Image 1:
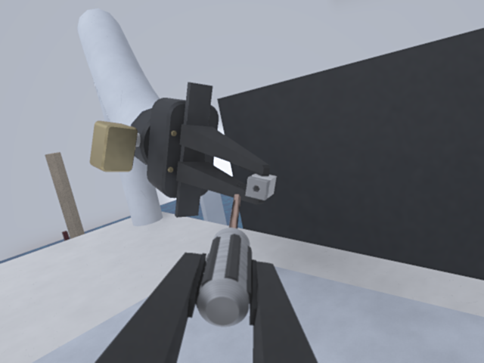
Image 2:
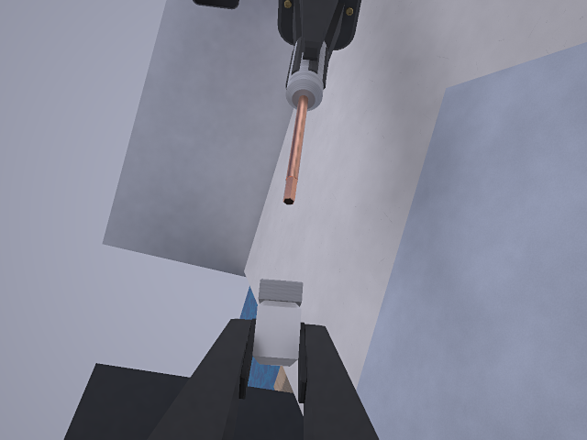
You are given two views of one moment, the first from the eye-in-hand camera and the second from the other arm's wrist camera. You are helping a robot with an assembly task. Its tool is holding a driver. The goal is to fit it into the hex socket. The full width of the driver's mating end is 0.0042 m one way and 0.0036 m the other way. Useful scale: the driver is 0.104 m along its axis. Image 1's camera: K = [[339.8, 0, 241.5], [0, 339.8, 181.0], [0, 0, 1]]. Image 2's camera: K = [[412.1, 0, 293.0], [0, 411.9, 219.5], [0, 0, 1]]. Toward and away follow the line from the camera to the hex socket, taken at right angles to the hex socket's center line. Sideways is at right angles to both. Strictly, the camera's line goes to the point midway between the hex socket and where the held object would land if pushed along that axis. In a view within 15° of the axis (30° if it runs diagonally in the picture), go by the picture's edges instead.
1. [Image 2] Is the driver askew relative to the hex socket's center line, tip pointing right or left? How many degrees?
left, 3°
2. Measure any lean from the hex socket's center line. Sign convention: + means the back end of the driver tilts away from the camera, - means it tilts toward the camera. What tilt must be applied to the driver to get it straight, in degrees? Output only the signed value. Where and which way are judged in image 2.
-20
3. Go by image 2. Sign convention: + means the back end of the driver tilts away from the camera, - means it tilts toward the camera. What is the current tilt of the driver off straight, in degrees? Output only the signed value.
+20
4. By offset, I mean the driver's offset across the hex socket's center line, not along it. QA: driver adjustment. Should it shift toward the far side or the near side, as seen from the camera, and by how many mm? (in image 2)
Far side, 2.7 mm
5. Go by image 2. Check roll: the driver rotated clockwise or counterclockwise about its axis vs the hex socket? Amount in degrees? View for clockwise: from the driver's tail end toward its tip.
Unclear from this view: somewhere between 13° clockwise and 25° counterclockwise. I'd look again from closer, or from another side.
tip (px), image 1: (237, 197)
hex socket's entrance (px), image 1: (256, 188)
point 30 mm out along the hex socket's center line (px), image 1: (239, 199)
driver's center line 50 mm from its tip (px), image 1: (232, 233)
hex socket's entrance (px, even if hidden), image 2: (281, 284)
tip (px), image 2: (288, 201)
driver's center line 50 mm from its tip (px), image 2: (301, 112)
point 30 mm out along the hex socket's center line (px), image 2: (288, 197)
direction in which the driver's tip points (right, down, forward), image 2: [-0.10, 0.76, -0.64]
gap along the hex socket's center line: 27.3 mm
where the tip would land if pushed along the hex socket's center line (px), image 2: (282, 282)
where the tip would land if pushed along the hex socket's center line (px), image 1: (252, 188)
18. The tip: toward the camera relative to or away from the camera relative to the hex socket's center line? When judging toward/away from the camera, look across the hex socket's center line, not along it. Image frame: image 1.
away
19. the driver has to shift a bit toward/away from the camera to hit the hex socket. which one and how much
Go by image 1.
toward, 2.2 mm
